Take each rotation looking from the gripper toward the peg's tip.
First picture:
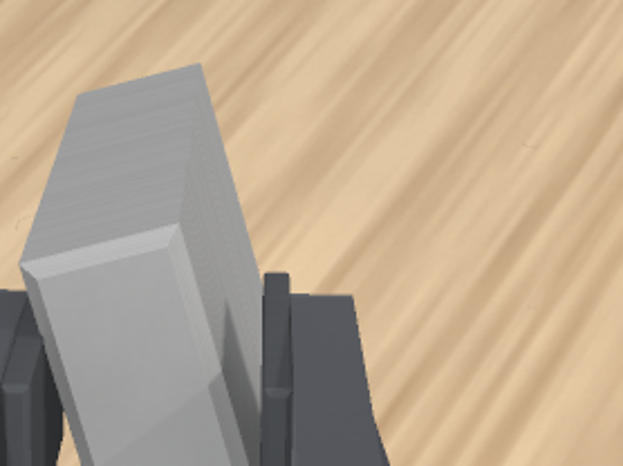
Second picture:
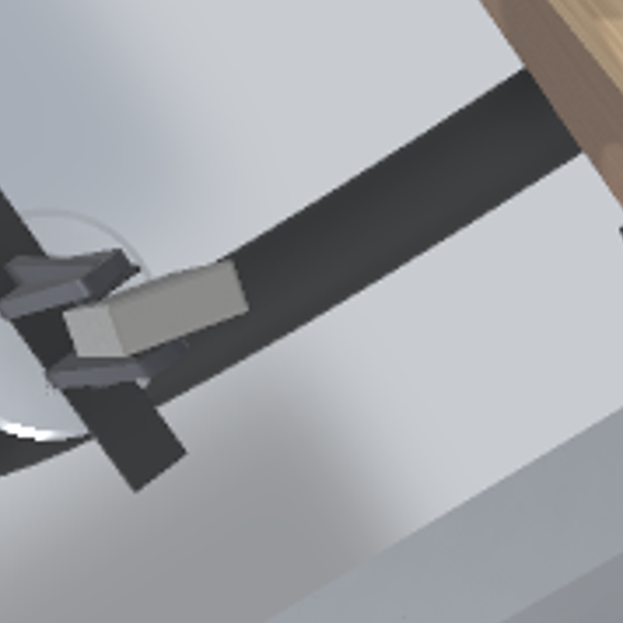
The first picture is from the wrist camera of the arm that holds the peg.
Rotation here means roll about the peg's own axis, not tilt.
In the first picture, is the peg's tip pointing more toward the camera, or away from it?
Away
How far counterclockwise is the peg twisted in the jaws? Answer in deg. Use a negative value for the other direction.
16
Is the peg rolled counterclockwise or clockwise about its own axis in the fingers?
Counterclockwise
